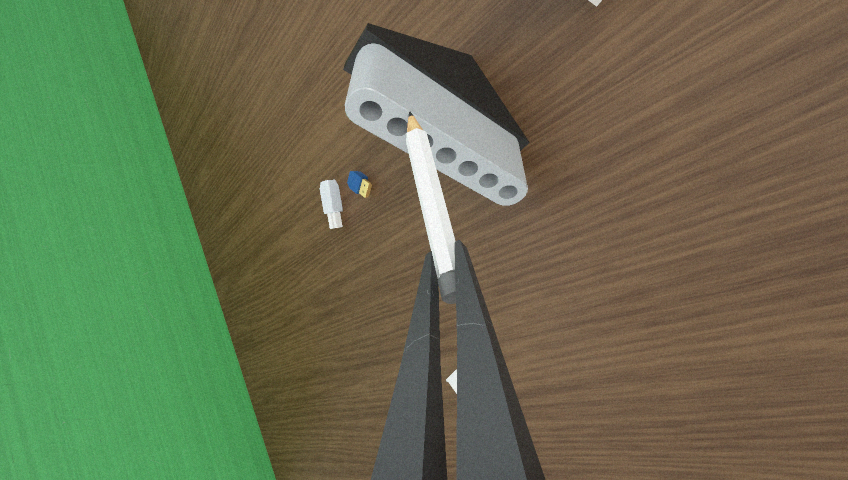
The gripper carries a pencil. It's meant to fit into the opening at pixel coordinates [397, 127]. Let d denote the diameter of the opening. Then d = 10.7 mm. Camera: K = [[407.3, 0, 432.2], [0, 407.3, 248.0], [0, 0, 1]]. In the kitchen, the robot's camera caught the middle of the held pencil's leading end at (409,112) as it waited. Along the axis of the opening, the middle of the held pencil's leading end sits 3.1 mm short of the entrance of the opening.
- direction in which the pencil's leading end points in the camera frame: [-0.20, -0.86, 0.47]
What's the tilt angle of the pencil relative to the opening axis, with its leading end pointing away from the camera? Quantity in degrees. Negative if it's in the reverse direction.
-8.0
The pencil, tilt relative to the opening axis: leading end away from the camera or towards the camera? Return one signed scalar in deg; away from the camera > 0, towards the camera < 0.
-8.0
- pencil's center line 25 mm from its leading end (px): (420,153)
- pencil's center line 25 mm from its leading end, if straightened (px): (407,146)
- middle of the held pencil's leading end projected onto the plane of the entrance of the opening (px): (410,108)
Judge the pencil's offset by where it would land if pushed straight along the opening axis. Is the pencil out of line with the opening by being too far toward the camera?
Yes
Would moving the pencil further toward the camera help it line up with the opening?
No
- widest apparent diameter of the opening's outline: 22 px
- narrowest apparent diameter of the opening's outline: 18 px
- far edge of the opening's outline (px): (397,136)
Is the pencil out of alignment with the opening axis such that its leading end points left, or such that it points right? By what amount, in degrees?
12.6° left
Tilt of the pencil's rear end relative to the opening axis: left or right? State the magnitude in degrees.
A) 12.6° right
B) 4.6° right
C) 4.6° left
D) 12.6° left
A
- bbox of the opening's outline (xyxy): [386, 117, 408, 136]
